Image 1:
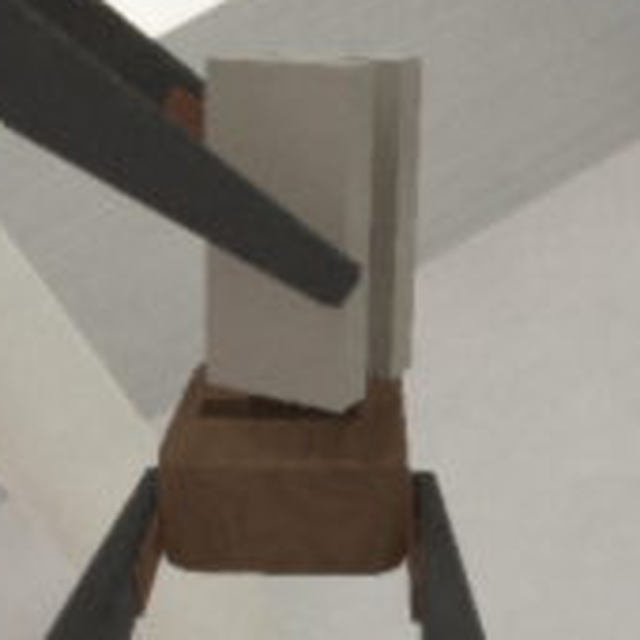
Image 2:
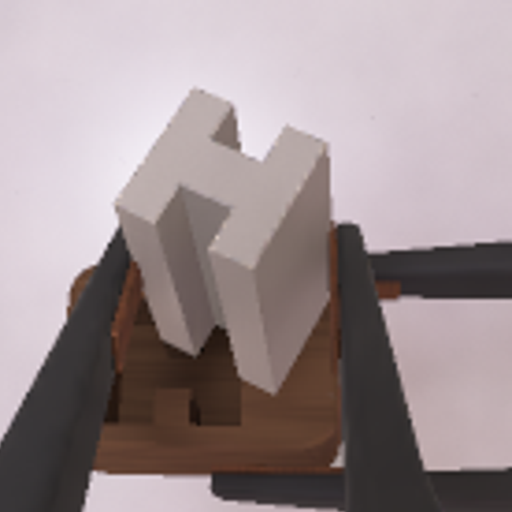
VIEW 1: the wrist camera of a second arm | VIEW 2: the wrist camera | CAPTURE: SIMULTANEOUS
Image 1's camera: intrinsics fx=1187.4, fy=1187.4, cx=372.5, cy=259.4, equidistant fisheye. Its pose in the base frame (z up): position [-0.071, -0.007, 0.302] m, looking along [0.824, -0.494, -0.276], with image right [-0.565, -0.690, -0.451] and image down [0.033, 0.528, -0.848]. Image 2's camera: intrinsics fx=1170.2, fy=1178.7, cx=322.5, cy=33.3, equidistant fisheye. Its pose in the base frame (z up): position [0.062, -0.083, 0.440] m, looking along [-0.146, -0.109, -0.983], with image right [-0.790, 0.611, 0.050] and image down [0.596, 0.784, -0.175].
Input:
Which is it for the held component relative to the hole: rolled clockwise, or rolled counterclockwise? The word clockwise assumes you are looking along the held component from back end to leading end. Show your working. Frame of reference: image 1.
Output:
Across its leading end, its midline runs from [247, 364] to [378, 390]
Matched to the hole, that would run from [236, 374] to [386, 379]
So it's rolled about 27° clockwise
Final answer: clockwise

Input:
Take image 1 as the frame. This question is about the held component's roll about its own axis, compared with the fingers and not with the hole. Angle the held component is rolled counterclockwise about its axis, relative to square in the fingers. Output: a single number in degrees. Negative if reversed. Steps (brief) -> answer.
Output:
Across its leading end, its midline runs from [247, 364] to [378, 390]
Square in the fingers, that would run from [236, 374] to [386, 378]
So it's rolled about 27° clockwise
Final answer: -27

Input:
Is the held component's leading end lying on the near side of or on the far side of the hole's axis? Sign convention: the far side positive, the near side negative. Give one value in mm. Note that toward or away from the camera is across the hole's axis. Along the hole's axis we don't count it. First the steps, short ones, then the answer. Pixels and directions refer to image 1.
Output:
Image 1: leading end at [311, 377], hole at [281, 393]
Image 2: leading end at [249, 315], hole at [174, 360]
Let g be the gap along the axis, d the offset away from image 1's camera, and s the offset to the right in image 1
s ≈ 4.3 mm
In image 1 it looks 2.2 mm out along the axis: 0.95 g + 0.33 d = 2.2
In image 2 it looks 14.1 mm across the axis (right is positive): -0.94 d + 0.34 s = 14.1
Solving: g = 7.0 mm, d = -13.4 mm
Final answer: -13.4
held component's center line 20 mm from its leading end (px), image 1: [313, 237]
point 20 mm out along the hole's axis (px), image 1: [280, 265]
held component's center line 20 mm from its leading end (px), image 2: [237, 259]
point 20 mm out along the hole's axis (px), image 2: [155, 311]
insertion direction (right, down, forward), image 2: [0.04, 0.61, 0.79]
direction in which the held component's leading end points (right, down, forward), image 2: [0.03, 0.62, 0.78]
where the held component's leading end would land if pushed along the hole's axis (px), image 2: [252, 332]
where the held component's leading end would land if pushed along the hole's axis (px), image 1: [311, 423]
